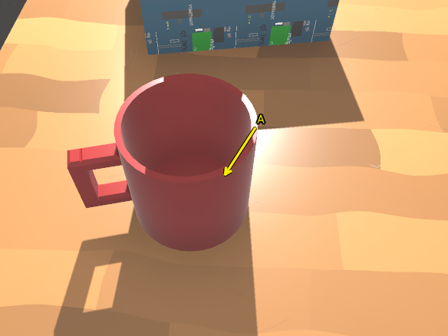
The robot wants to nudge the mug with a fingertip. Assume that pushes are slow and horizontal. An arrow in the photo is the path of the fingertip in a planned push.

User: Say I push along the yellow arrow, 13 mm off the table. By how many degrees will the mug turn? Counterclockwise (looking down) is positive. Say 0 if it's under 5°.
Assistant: -19

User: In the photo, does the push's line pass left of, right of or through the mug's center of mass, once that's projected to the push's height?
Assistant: Right of it

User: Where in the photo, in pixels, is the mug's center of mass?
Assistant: (179, 173)

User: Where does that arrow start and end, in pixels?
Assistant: From (255, 128) to (225, 174)
